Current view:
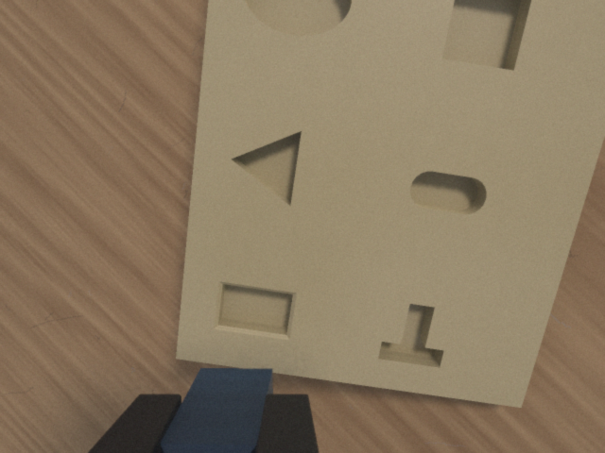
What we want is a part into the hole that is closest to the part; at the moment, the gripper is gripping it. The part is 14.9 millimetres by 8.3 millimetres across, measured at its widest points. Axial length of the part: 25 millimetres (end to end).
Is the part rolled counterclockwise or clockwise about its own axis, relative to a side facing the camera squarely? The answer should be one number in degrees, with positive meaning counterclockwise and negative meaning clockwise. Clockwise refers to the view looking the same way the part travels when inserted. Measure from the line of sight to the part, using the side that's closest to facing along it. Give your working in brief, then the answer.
Across its tip, its midline runs from (207, 383) to (269, 384)
Square to the camera, that would run from (208, 374) to (267, 393)
So it's rolled about 19° counterclockwise
=> 19

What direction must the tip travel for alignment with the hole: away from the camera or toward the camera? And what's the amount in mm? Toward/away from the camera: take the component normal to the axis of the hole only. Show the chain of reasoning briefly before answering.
Tip at (238, 384), hole at (254, 311)
Gap along the axis ≈ 21.6 mm
Pushed straight in, it lands at (252, 335)
Its miss has a component of 24.3 px away from the camera
Scale that way ≈ 3.55 px/mm
Offset = 24.3 / 3.55 = 6.8 mm
=> Toward, 6.8 mm

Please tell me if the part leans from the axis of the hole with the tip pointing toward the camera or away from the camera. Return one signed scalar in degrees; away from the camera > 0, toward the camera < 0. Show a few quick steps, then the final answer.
Tip at (238, 384)
10 mm back along its center line: (228, 413)
If it were straight, that would be at (228, 414)
The difference has a component of 1.6 px toward the camera
At about 4.61 px/mm, that's 1.6 / 4.61 = 0.3 mm
Its back end leans asin(0.3 / 10) = 2° that way, so its tip points away from the camera
=> 2

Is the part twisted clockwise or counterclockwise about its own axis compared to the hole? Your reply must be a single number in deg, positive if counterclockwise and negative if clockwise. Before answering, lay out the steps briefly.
Across its tip, its midline runs from (207, 383) to (269, 384)
Matched to the hole, that would run from (207, 379) to (268, 388)
So it's rolled about 9° counterclockwise
=> 9

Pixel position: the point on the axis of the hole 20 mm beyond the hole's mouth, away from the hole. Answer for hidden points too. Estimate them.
(241, 350)

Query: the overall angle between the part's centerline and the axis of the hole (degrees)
2°
